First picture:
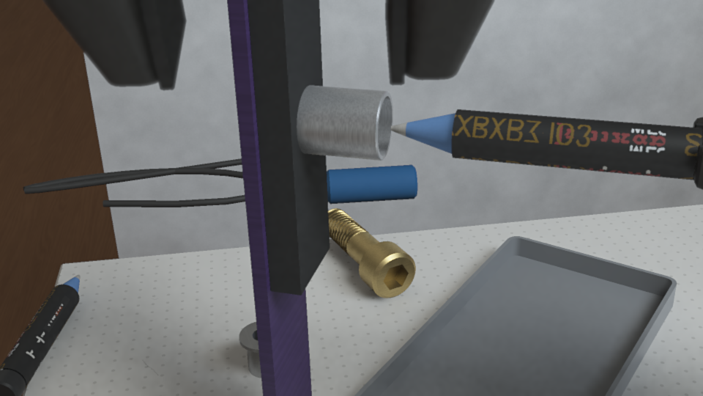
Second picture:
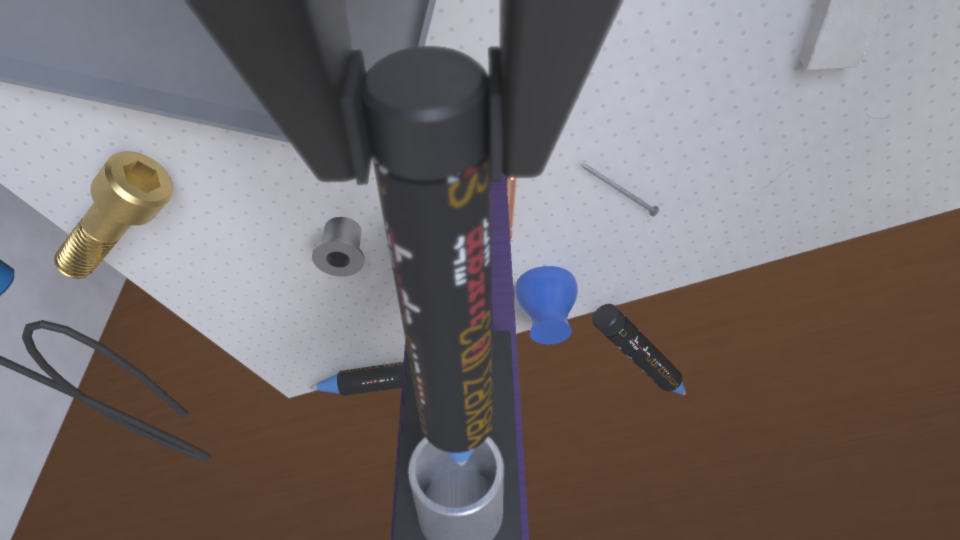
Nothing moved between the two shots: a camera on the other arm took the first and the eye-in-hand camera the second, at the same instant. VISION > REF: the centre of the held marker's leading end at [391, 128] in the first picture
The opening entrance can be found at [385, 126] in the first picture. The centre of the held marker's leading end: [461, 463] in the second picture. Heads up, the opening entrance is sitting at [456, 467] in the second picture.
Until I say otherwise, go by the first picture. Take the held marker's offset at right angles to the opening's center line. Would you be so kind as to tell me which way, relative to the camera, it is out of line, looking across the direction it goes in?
Toward the camera
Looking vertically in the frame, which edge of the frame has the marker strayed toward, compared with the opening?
The bottom edge
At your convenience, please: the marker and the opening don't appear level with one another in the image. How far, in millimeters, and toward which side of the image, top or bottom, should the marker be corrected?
Toward the top, 1 mm
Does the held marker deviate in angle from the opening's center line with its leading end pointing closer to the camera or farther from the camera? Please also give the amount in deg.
0 degrees
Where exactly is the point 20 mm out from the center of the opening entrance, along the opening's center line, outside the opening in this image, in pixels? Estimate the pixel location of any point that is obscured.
[439, 130]
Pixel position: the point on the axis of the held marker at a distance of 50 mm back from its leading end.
[530, 140]
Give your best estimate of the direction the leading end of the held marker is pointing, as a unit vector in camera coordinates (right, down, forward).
[-0.96, -0.10, 0.26]
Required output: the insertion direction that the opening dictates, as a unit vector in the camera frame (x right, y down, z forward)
[-0.96, -0.10, 0.26]
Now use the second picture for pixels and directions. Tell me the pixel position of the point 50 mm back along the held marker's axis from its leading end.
[451, 356]
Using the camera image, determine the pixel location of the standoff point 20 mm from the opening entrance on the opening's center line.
[452, 432]
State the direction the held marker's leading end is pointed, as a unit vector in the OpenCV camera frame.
[0.03, 0.66, 0.75]
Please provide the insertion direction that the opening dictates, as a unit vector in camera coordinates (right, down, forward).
[0.02, 0.66, 0.75]
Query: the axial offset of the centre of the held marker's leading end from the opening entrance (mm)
3 mm
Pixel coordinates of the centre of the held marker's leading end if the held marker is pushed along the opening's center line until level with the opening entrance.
[461, 467]
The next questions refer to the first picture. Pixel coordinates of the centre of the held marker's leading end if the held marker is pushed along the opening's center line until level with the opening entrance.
[384, 127]
